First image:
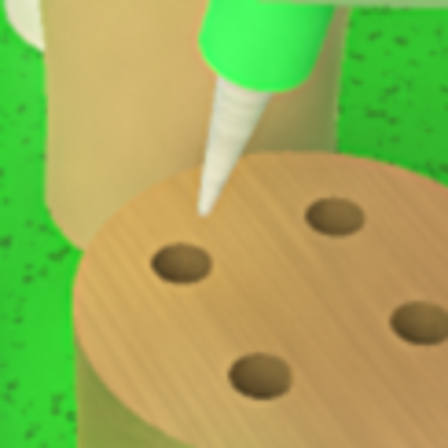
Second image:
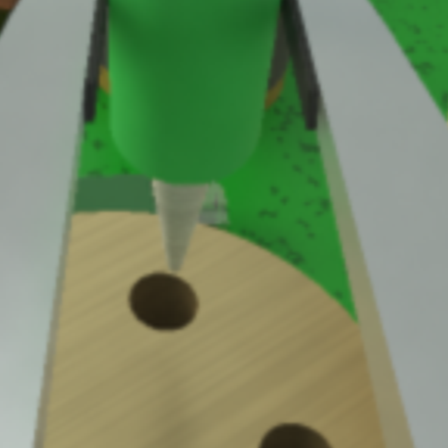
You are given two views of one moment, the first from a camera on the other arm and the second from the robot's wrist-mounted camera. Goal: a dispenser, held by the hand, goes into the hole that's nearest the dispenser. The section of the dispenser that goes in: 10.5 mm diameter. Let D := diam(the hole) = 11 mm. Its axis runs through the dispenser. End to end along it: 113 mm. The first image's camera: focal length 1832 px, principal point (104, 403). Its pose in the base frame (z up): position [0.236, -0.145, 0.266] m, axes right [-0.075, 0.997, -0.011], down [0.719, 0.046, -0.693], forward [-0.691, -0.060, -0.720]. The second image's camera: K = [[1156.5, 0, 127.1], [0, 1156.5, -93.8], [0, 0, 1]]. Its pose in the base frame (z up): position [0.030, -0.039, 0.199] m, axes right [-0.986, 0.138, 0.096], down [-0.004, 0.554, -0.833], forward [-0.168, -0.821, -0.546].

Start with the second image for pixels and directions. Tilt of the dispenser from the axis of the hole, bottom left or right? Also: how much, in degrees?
right, 3°
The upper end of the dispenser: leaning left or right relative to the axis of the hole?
left
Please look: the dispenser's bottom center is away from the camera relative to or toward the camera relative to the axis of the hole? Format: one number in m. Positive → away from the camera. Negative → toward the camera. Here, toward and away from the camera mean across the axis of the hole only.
-0.0035
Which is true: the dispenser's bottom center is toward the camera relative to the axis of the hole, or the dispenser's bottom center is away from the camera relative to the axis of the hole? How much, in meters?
toward, 0.0035 m
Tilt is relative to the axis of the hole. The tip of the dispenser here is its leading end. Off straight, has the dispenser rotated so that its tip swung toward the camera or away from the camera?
Away from the camera
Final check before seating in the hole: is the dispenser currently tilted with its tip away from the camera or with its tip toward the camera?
It is tilted with its tip 13° away from the camera.
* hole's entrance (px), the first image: (181, 263)
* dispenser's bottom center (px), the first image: (203, 210)
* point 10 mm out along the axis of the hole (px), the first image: (182, 220)
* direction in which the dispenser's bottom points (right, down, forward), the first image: [-0.18, 0.58, 0.79]
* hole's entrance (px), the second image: (163, 301)
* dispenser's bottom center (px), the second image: (174, 265)
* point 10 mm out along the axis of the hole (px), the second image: (171, 258)
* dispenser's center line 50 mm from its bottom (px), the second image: (189, 58)
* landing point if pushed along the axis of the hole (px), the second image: (164, 320)
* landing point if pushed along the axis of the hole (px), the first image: (201, 265)
